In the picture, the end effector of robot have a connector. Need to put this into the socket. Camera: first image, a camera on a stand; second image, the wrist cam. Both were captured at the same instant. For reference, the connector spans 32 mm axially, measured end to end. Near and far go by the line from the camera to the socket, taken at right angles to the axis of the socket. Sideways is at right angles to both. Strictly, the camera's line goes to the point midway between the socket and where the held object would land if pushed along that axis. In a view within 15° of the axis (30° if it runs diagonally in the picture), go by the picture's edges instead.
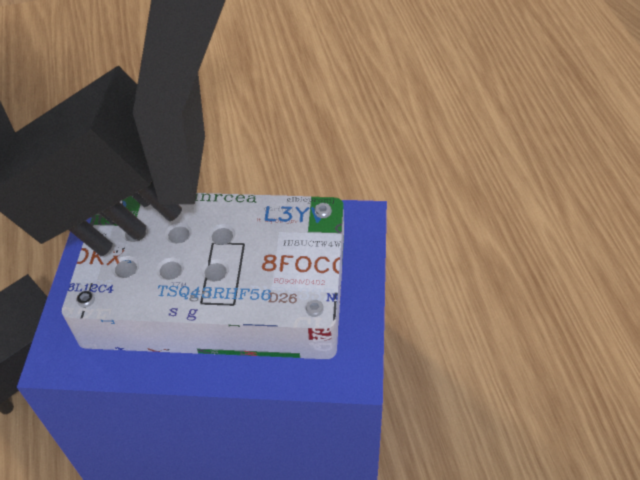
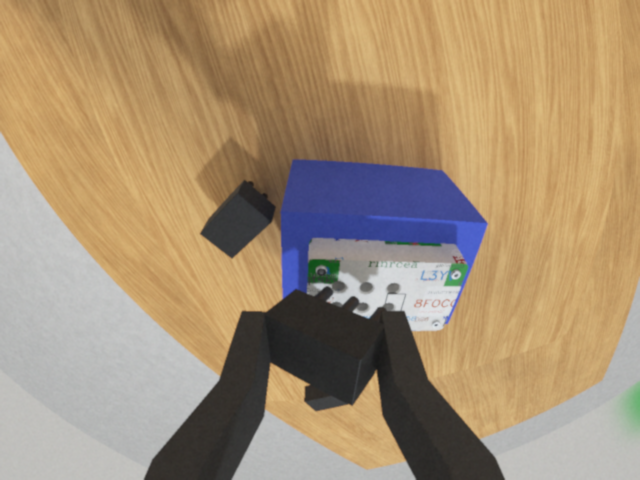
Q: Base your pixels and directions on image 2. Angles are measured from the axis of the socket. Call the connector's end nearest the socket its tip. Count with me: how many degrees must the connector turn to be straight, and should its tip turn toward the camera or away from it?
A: 14.1 degrees, toward the camera.
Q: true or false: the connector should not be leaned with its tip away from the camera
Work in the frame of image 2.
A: true
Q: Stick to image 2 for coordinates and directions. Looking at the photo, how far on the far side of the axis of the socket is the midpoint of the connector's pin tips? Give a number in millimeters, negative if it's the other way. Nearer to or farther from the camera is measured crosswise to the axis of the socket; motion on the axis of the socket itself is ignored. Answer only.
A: -3.7
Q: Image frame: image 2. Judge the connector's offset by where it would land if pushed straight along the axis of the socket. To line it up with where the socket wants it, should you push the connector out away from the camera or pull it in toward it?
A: Push out
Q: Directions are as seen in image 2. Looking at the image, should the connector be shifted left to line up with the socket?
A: No
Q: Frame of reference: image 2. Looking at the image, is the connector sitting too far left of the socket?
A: Yes
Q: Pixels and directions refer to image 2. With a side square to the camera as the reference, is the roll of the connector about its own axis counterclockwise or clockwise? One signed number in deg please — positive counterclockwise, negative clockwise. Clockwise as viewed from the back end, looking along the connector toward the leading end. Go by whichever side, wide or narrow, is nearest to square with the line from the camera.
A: 26.1
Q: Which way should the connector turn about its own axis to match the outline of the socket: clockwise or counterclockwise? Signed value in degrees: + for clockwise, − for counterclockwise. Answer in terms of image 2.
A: 3.0
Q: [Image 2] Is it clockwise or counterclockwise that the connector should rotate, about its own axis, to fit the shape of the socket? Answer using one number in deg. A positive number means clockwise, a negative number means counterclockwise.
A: 3.0
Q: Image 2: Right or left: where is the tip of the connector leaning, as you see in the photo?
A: right
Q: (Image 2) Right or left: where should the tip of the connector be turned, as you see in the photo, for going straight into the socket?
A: left
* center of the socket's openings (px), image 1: (174, 250)
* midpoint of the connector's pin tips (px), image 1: (144, 215)
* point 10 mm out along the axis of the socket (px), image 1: (167, 227)
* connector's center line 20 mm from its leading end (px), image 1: (87, 164)
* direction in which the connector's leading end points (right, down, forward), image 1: [0.56, 0.61, 0.56]
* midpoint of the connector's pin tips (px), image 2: (353, 312)
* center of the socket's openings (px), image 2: (364, 298)
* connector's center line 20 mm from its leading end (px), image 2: (327, 341)
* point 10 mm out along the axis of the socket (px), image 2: (366, 314)
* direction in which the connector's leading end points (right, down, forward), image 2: [0.54, -0.36, 0.76]
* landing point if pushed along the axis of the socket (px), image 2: (351, 294)
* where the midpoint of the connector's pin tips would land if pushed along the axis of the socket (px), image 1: (153, 242)
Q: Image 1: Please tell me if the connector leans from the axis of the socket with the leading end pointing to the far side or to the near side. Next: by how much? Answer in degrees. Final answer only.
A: 20.2° to the near side
